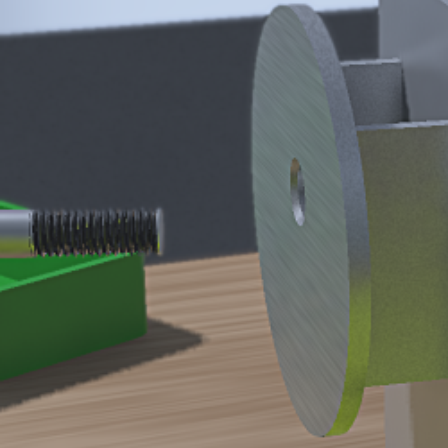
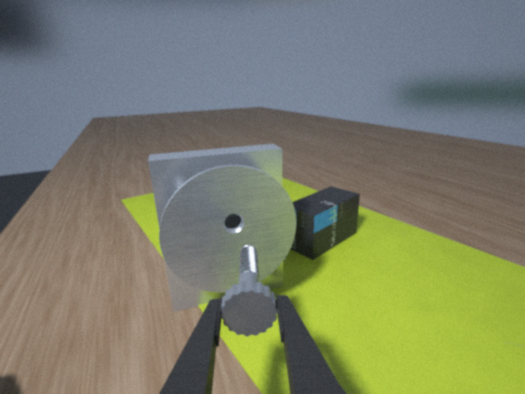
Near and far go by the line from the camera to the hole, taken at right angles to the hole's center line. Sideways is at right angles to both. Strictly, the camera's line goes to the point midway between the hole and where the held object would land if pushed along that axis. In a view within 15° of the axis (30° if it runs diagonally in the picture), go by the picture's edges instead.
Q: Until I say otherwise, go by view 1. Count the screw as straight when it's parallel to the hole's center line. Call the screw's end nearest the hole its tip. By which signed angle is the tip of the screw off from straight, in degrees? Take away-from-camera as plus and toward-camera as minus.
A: -14°

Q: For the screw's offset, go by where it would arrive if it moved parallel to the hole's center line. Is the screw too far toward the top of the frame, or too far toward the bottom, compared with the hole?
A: Too far toward the bottom

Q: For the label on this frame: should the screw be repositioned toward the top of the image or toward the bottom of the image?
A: Top

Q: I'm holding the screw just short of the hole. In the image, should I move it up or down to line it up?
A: up

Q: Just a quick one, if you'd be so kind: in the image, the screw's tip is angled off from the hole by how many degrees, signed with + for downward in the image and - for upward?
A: +4°

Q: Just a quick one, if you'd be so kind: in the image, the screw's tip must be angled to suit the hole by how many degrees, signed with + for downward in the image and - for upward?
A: -4°

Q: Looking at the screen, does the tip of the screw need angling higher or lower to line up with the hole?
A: Higher
